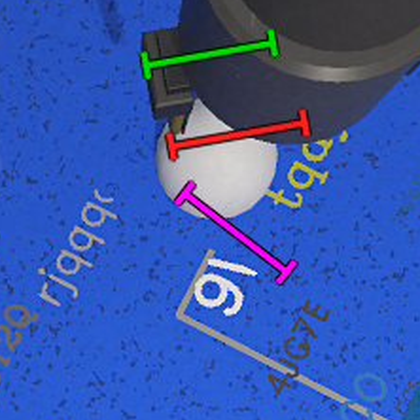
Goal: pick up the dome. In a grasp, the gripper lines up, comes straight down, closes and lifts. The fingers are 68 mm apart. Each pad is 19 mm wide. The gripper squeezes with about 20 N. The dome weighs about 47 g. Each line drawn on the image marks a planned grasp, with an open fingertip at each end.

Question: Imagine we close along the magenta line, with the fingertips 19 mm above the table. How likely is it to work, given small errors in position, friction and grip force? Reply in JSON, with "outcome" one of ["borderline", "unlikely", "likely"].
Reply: {"outcome": "unlikely"}
